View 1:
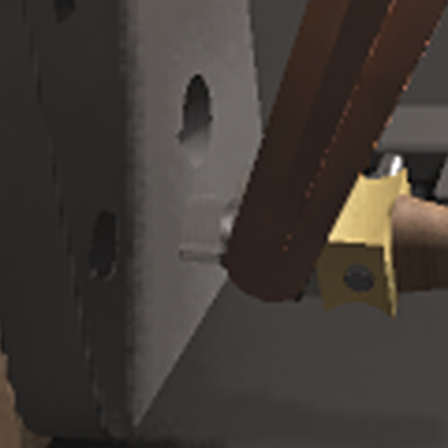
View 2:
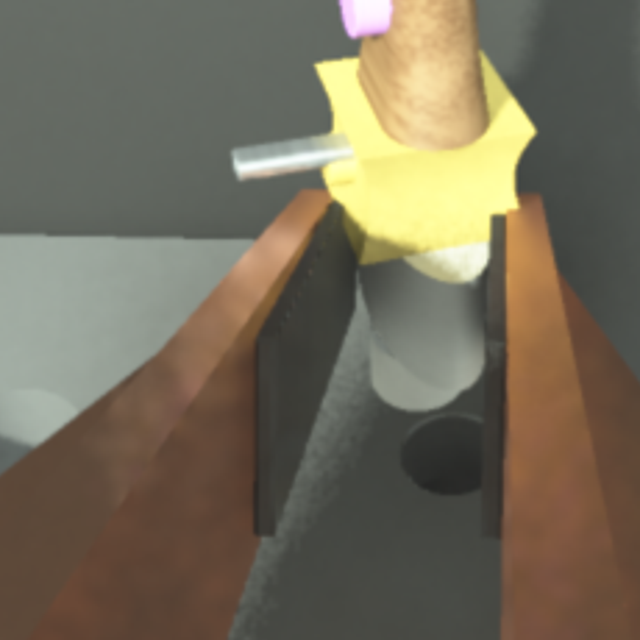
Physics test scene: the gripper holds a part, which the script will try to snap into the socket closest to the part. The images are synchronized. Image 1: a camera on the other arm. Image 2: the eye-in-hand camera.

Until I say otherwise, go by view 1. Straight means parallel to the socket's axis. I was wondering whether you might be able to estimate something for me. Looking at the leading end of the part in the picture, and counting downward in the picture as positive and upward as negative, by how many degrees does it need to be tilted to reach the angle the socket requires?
+3°
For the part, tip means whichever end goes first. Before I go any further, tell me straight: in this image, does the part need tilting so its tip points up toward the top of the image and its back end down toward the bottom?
No
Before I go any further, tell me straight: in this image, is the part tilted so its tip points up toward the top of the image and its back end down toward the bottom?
Yes
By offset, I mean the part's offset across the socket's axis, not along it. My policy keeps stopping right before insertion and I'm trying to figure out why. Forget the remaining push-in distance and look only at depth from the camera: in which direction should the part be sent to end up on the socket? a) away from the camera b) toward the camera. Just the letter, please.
b
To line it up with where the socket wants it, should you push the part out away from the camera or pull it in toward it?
Pull in
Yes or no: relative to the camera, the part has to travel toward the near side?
Yes
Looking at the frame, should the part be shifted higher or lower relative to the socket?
Lower
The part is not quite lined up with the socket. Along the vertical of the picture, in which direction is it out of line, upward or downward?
Upward
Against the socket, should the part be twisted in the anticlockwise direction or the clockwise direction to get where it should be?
clockwise
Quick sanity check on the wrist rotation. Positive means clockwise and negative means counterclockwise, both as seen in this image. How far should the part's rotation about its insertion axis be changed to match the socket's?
20°
